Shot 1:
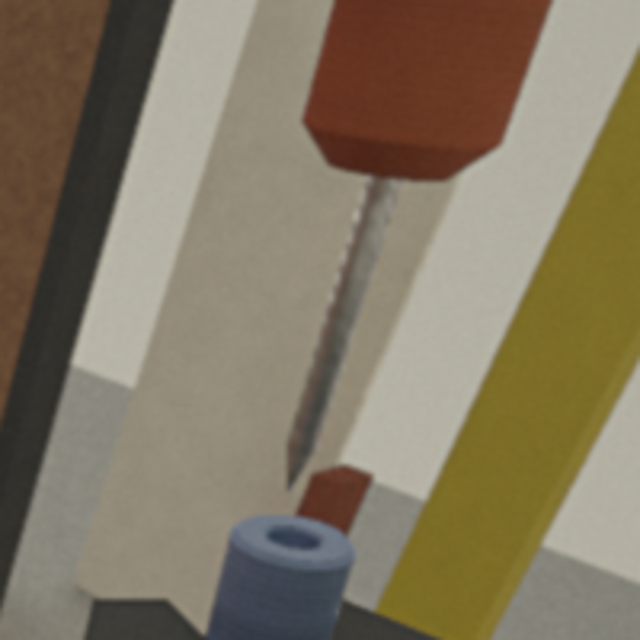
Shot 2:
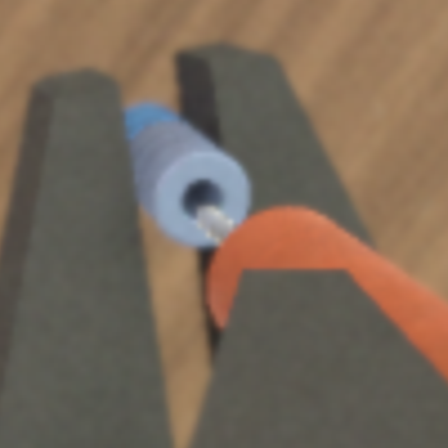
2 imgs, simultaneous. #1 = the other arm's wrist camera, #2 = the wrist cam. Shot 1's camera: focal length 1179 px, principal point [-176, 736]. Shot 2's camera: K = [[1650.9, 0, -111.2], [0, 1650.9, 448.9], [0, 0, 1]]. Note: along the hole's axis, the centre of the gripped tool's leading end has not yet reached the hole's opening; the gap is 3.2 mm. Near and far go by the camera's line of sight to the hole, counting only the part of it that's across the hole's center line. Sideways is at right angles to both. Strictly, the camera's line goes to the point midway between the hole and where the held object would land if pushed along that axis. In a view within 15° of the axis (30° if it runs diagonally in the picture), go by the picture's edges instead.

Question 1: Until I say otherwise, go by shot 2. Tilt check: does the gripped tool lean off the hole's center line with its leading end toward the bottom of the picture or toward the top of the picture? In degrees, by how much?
0°

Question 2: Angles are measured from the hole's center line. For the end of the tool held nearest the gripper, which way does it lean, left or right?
right

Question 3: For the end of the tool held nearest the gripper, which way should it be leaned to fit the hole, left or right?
left
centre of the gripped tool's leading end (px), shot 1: [288, 490]
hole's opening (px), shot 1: [293, 536]
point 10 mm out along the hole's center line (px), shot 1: [334, 389]
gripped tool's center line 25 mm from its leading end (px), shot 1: [423, 54]
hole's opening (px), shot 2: [202, 200]
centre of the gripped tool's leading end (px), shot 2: [198, 209]
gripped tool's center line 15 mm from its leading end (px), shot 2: [253, 257]
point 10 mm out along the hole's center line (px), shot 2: [233, 229]
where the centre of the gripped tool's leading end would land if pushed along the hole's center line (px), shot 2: [189, 200]
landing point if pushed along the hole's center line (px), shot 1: [276, 535]
